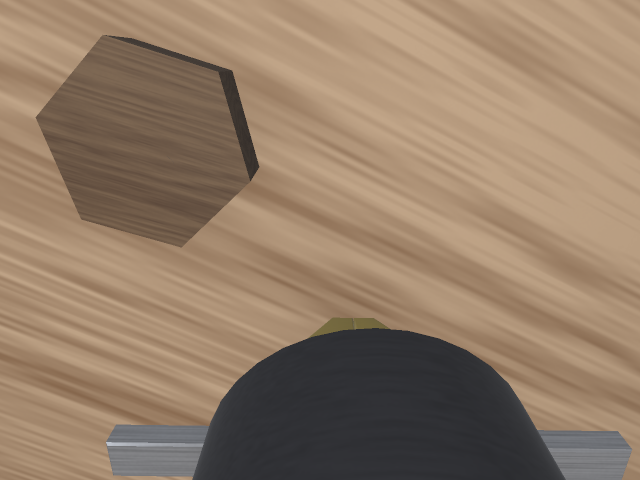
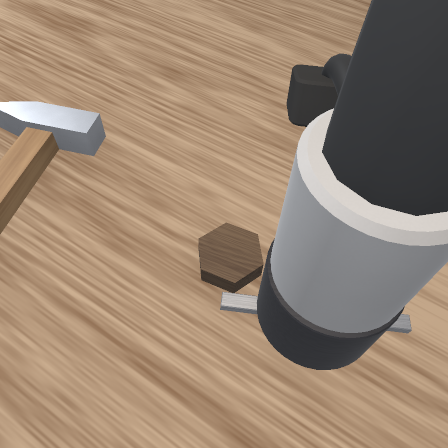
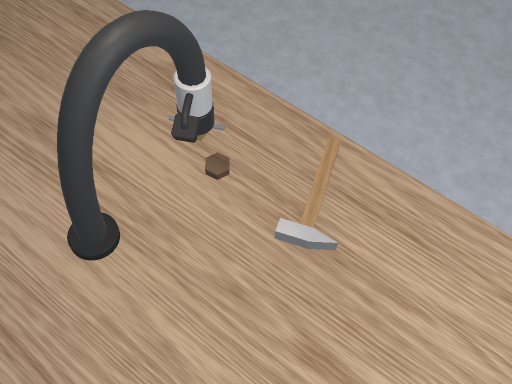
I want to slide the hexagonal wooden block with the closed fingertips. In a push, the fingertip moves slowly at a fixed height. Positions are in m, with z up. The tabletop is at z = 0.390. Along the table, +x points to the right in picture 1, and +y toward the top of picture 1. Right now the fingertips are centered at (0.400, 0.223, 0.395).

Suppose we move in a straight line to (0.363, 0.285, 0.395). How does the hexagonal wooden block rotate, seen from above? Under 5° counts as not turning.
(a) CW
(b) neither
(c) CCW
c

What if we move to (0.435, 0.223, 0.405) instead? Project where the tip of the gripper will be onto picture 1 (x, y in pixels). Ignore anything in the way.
(471, 346)

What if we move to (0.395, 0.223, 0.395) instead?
(339, 326)
